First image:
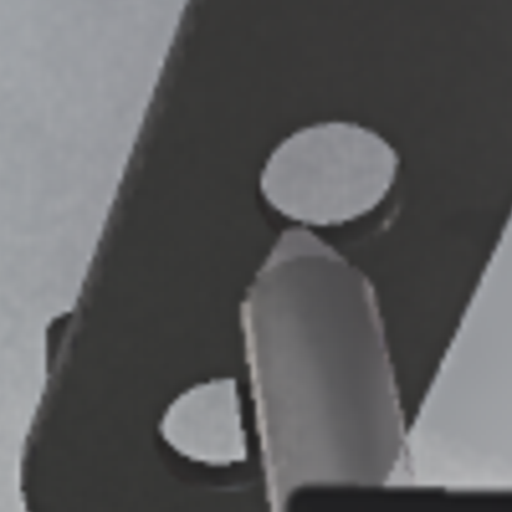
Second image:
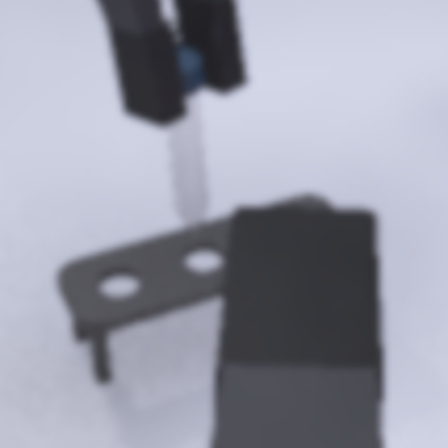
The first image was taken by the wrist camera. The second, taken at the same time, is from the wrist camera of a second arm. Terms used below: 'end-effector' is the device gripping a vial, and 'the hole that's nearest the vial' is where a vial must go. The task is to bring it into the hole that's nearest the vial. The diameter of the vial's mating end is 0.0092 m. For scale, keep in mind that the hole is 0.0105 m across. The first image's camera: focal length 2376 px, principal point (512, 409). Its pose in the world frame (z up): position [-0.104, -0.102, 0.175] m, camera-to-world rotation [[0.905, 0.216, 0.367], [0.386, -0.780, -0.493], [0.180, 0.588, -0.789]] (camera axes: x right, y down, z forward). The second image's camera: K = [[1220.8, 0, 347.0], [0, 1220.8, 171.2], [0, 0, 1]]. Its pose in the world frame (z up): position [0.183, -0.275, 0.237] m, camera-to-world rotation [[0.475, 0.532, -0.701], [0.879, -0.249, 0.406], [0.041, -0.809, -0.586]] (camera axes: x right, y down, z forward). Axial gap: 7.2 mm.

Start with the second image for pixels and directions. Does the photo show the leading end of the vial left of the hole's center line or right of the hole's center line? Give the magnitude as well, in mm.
left, 2.1 mm

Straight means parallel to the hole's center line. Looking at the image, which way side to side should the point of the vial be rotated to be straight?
Left

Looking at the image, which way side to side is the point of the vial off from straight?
Right

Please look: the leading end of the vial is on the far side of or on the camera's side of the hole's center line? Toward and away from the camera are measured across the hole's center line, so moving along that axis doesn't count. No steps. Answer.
far side

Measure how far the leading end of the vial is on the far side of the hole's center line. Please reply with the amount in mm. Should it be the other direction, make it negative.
2.7

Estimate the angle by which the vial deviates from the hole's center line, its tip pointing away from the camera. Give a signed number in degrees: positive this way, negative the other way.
2
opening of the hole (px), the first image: (332, 188)
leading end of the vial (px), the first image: (296, 240)
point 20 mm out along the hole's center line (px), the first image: (367, 340)
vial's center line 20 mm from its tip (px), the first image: (329, 418)
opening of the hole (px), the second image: (203, 255)
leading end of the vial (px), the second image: (194, 229)
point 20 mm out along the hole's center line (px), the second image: (201, 196)
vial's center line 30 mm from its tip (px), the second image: (185, 139)
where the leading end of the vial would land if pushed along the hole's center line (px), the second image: (195, 249)
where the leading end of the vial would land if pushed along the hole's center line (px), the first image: (286, 188)
